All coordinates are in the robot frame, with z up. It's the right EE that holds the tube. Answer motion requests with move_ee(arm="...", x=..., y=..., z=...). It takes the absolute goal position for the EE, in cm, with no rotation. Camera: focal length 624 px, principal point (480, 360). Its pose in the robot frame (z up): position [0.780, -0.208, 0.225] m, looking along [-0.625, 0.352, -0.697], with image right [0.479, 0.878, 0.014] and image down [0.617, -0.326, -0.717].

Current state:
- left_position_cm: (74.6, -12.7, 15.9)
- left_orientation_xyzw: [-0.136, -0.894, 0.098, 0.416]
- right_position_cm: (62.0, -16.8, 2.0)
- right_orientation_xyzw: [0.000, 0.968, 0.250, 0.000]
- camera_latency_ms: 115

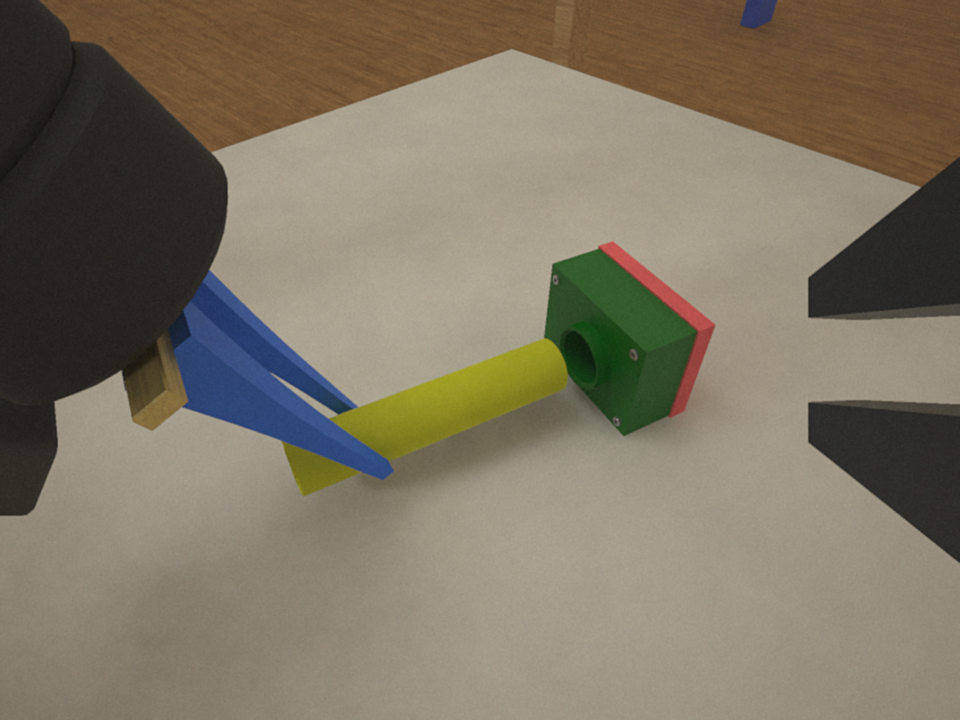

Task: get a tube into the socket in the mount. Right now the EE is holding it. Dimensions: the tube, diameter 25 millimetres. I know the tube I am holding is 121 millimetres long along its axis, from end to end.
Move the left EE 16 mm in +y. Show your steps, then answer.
Now at (74.6, -12.7, 15.9)
Move by (0.0, 1.6, 0.0)
x: 74.6 + 0.0 = 74.6
y: -12.7 + 1.6 = -11.1
z: 15.9 + 0.0 = 15.9
Answer: move_ee(arm="left", x=74.6, y=-11.1, z=15.9)
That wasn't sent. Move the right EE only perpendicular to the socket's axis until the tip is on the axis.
move_ee(arm="right", x=62.3, y=-16.8, z=2.1)
